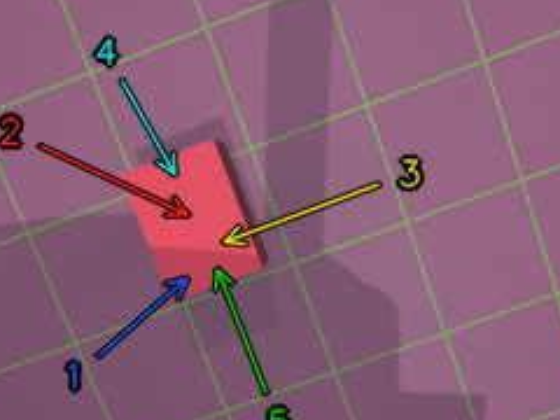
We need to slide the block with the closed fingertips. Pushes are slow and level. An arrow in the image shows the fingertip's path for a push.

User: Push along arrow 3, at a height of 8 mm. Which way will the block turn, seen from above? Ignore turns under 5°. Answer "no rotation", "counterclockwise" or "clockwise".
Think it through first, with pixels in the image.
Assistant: The push goes from (378, 184) to (225, 241).
In the image, it goes mostly left.
The center of mass is at (199, 219).
The push's line passes below the center of mass.
Pushing left, below the center of mass, turns it clockwise.
Answer: clockwise
